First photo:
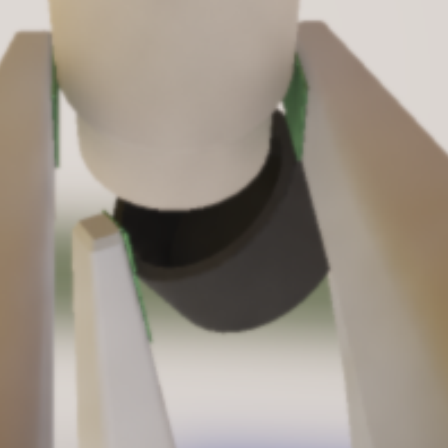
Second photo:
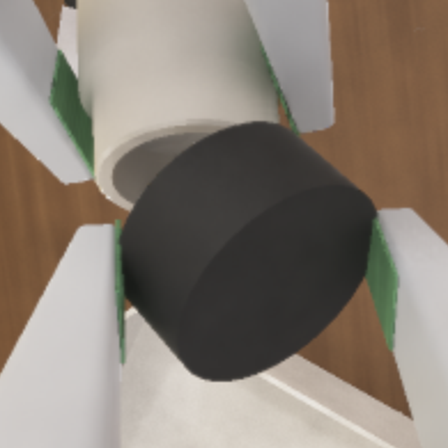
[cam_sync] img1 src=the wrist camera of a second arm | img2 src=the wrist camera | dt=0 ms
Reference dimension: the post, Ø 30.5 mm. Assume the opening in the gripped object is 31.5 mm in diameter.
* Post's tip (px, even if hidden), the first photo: (173,137)
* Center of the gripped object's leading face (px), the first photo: (198,184)
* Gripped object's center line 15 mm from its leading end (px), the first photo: (247,231)
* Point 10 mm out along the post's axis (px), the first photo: (173,177)
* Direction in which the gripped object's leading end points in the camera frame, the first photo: [-0.62, -0.59, -0.53]
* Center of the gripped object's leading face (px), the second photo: (214,221)
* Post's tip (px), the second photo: (189,175)
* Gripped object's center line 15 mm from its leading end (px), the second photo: (272,279)
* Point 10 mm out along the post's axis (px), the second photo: (192,229)
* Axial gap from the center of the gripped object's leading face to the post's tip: 10.3 mm
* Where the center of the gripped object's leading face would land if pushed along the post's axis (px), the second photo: (210,165)
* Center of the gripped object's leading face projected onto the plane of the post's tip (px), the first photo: (199,143)

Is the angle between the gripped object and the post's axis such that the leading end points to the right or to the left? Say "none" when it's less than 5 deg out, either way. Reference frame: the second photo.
Left

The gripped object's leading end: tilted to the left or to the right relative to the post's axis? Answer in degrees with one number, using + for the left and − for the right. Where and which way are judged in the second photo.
31

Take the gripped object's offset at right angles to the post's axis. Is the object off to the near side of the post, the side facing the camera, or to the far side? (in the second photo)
near

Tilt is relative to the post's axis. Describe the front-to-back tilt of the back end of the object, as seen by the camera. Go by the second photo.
Leaning toward the camera
